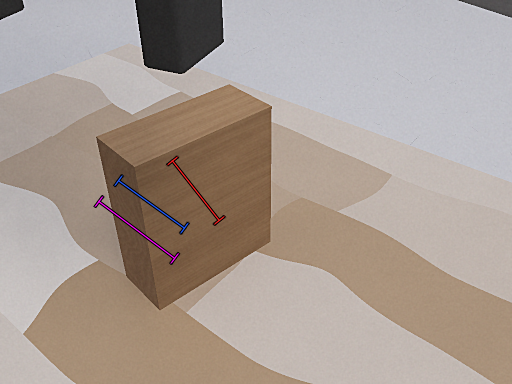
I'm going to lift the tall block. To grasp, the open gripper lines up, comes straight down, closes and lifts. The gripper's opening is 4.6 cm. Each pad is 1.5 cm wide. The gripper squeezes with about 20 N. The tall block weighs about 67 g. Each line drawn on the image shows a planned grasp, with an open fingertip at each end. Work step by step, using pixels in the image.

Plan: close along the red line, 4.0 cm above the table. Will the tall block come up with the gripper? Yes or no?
Open fingertips: (172, 160) and (219, 220)
Way in: clear.
The fingers overlap it by 3.1 cm from their tips.
Width at the pads: 2.9 cm
Once gripped, the pads press on it head-on.
Weight: about 67 g
Center of mass: (194, 196), 0.1 cm horizontally from the middle of where it's gripped
The pads can hold that.
Answer: Yes
